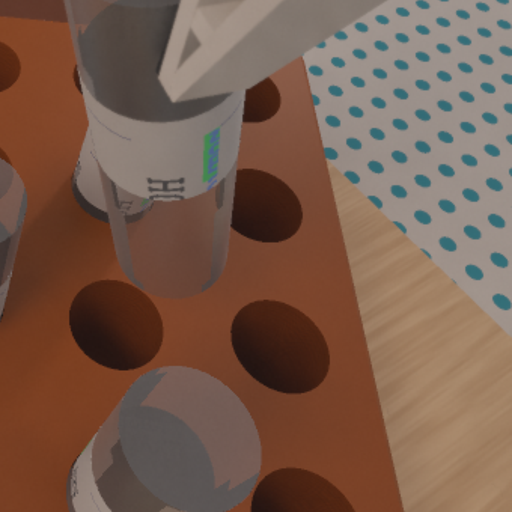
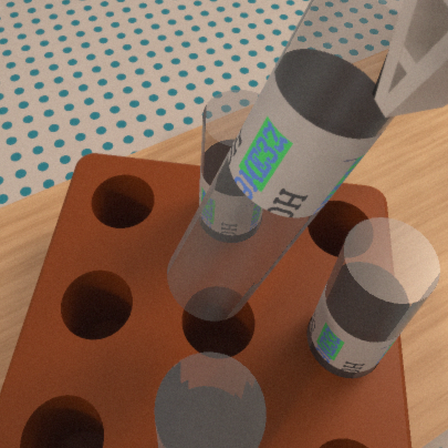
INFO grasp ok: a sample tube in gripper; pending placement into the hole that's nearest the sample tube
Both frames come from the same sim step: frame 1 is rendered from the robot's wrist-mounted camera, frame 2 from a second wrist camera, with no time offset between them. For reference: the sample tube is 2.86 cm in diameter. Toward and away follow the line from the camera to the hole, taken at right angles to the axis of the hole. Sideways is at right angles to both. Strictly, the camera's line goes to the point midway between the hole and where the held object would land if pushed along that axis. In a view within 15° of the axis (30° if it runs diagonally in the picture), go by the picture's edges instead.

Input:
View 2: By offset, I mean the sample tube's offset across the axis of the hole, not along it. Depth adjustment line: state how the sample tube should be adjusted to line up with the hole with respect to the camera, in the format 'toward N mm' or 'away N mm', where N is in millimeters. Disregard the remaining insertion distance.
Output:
away 5 mm

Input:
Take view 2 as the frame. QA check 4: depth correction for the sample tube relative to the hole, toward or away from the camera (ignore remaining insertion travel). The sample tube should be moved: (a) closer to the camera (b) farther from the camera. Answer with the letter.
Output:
b

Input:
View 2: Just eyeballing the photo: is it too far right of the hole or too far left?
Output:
It's too far left.

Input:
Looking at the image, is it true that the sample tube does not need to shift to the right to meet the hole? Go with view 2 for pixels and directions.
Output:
No

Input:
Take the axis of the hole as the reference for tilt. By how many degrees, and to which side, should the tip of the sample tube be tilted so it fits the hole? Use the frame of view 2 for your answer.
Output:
16° to the right

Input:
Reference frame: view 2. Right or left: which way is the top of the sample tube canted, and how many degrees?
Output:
Right, 16 degrees

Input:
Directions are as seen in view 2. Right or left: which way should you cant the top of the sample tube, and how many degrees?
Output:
Left, 16 degrees

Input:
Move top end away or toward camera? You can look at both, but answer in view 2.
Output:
toward

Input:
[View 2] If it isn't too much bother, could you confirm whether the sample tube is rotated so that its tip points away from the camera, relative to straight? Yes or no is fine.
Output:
No
